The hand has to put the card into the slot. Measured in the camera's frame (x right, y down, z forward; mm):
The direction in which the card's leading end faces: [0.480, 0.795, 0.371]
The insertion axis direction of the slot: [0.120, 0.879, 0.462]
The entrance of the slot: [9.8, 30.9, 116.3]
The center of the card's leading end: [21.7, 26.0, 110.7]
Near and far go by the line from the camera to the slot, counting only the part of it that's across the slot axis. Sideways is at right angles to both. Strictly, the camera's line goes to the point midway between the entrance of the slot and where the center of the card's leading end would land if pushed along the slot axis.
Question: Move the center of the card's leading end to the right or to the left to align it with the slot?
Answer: Left

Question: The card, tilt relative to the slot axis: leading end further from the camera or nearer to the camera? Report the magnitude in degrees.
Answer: Nearer, 1°

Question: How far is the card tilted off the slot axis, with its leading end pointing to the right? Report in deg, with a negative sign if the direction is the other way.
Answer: 22

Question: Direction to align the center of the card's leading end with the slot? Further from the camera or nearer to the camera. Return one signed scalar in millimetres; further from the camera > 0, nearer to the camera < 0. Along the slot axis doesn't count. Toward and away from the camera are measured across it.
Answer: 1.7
